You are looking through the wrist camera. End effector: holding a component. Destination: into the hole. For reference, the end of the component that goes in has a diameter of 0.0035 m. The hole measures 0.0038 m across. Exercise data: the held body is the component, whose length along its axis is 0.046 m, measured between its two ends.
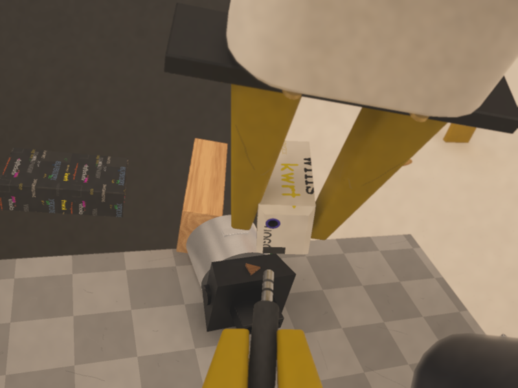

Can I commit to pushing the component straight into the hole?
Not yet. Swing the component's back end 3° right, pivoting on its leading end. Move the component 1.5 mm right. Then guide it straight in.
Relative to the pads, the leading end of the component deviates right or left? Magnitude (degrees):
Right, 3°
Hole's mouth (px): [272, 223]
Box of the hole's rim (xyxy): [267, 219, 278, 227]
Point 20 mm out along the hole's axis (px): [273, 267]
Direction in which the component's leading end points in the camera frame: [0.06, -0.69, 0.72]
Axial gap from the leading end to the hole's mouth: 21.7 mm
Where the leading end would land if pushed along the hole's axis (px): [268, 224]
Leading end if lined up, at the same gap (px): [273, 271]
